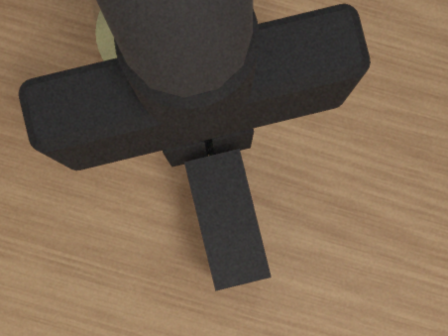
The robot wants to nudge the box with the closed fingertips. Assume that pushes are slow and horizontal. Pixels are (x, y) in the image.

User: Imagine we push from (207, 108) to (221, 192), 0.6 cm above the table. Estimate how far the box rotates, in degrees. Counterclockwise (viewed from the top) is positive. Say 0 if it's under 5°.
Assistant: 0
